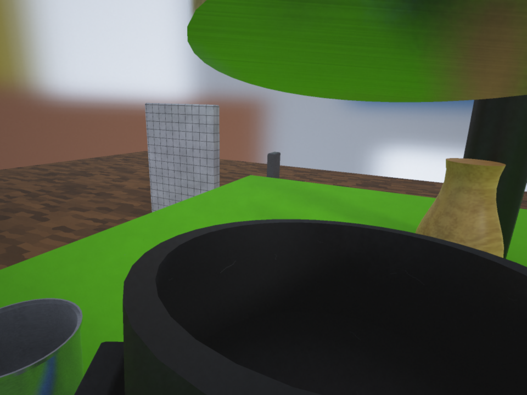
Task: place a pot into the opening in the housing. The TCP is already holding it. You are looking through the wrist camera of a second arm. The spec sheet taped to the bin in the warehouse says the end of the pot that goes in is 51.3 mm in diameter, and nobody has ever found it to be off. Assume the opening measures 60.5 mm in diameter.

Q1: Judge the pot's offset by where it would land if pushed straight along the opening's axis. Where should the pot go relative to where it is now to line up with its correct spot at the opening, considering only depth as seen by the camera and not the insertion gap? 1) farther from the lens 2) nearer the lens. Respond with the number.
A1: 1
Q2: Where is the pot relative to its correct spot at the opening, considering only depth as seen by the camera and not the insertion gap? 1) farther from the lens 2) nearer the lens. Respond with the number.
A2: 2
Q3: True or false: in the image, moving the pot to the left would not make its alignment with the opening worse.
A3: True
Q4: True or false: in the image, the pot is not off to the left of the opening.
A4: True
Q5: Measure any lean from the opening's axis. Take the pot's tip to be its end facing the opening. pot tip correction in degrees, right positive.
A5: 2
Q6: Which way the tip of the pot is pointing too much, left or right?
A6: It points too much to the left.
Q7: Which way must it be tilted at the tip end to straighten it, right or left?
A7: right
